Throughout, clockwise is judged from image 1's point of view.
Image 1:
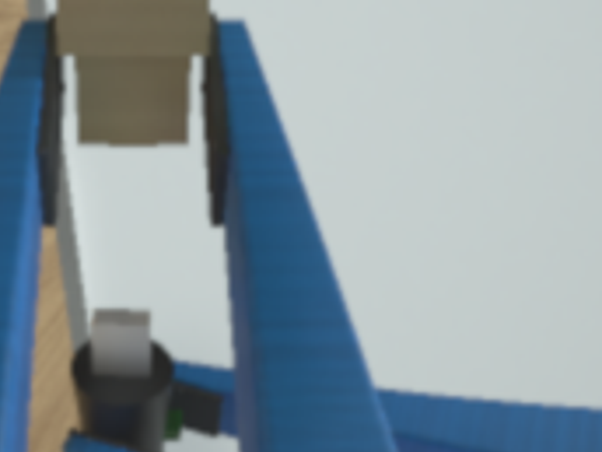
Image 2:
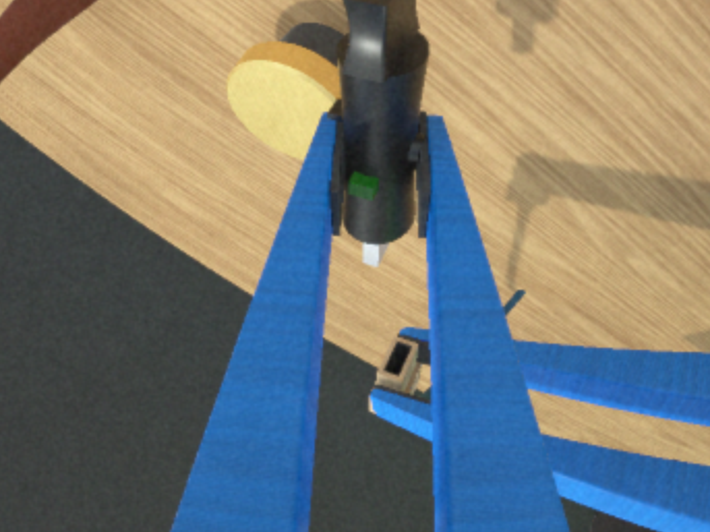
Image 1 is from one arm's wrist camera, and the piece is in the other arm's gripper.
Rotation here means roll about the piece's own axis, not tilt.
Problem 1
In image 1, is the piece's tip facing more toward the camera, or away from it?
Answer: Toward

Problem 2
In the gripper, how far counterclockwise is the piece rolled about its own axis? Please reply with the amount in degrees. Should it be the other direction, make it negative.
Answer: 19

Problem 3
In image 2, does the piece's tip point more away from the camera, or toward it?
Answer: Away

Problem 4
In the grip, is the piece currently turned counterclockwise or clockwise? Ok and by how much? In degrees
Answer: 19° counterclockwise
